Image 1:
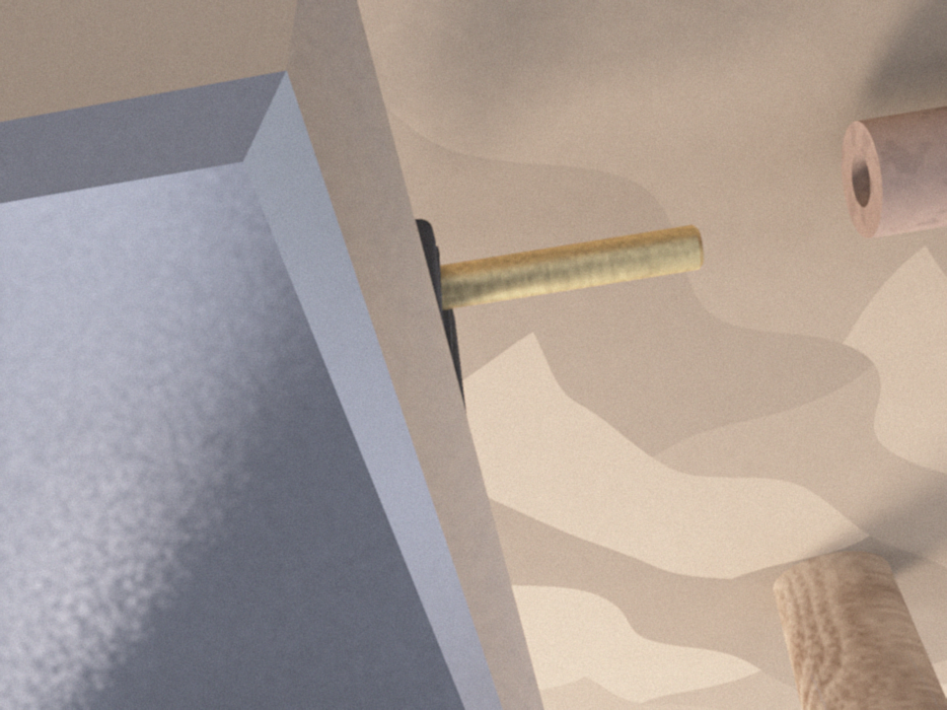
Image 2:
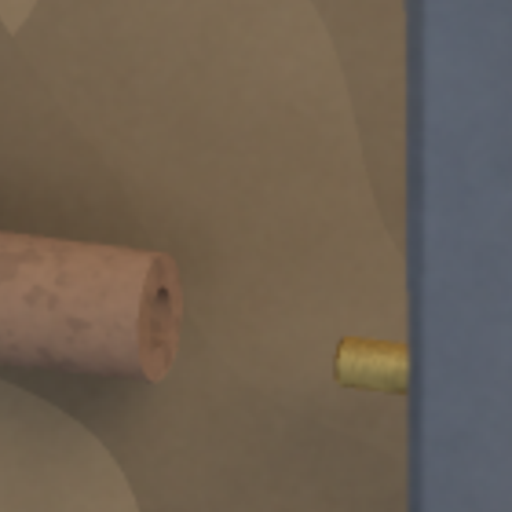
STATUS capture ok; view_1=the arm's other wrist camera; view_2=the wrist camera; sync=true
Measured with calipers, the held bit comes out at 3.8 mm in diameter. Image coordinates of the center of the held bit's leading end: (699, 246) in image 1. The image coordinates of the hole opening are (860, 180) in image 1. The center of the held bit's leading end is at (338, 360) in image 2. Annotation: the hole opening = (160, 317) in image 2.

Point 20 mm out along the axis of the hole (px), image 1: (624, 219)
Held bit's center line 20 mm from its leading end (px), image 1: (463, 284)
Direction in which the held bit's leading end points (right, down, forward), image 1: [0.99, -0.15, -0.08]
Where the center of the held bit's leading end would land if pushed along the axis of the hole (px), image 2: (142, 336)
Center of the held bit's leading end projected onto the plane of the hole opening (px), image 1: (875, 218)

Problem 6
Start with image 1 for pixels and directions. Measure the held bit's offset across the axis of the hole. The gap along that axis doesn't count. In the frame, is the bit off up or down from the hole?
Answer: down

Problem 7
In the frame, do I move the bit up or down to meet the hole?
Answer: up

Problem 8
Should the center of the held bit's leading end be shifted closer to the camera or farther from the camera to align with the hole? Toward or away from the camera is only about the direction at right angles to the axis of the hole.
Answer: Farther

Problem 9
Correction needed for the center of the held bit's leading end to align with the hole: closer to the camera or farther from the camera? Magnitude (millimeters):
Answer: Farther, 2 mm

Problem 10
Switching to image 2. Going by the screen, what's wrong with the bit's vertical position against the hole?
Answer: It's low

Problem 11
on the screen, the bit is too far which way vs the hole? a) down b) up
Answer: a
